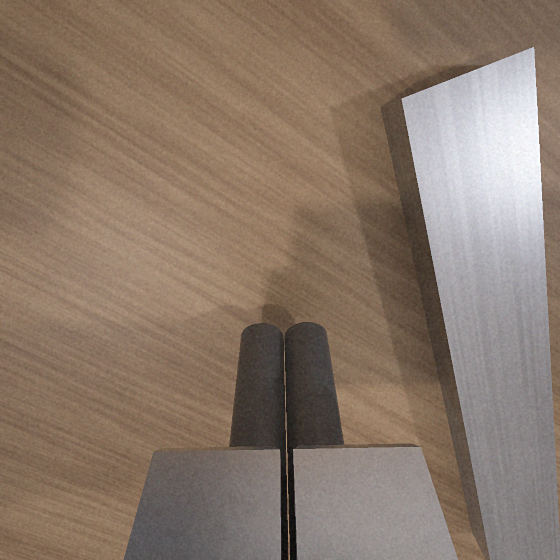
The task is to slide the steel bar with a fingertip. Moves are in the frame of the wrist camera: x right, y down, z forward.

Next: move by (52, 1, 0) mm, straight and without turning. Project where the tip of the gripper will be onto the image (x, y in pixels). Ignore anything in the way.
(472, 337)

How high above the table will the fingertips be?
8 mm

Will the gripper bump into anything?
Yes.

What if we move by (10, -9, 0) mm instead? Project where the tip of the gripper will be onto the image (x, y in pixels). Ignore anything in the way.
(321, 301)
